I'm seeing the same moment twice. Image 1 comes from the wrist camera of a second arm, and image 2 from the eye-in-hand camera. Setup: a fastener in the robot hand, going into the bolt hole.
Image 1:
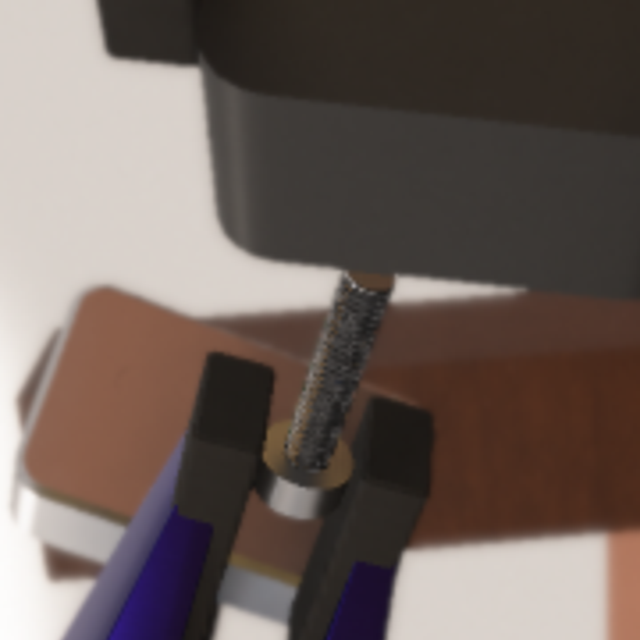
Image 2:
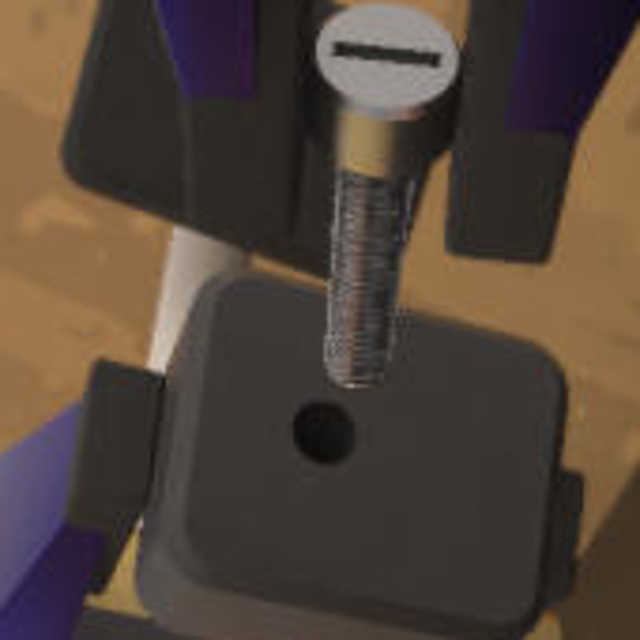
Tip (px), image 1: [370, 273]
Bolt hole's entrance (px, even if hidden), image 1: [397, 143]
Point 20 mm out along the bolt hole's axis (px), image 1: [389, 305]
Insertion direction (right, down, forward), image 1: [0.06, -0.38, -0.92]
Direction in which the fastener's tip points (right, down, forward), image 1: [0.31, -0.59, -0.75]
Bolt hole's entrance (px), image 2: [324, 432]
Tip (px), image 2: [357, 363]
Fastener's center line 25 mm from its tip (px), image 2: [384, 83]
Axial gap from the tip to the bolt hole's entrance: 18 mm
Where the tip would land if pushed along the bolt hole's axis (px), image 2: [300, 445]
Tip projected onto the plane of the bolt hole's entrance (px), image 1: [374, 124]

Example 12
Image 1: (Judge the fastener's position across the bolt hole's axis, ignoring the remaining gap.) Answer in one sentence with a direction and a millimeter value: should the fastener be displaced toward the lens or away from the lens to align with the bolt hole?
It should be displaced 2 mm toward the lens.

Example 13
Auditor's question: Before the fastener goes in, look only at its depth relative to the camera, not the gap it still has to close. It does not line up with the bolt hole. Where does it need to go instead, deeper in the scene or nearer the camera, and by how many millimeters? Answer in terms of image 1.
Nearer the camera, 2 mm

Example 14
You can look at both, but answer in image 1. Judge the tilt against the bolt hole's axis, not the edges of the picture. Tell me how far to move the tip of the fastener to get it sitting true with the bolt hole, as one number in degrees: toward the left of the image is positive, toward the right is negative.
15°

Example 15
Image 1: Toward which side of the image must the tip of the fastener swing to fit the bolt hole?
Left

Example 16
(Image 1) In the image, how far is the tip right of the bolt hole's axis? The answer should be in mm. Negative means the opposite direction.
-2

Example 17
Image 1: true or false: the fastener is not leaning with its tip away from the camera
false

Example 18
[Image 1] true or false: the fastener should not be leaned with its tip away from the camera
true
